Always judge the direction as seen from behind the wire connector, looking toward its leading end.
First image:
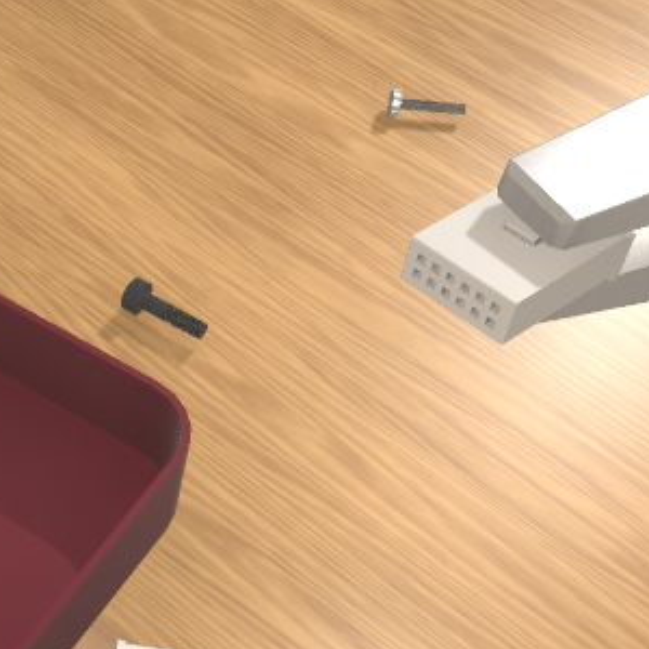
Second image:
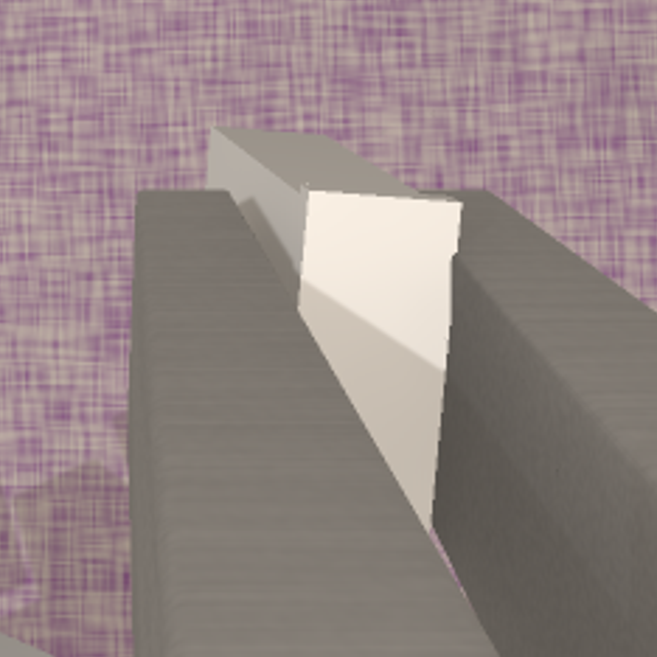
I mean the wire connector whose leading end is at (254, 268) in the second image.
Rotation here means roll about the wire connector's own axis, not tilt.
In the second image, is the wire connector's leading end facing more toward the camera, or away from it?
away
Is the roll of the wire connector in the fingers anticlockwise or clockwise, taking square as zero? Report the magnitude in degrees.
clockwise, 5°
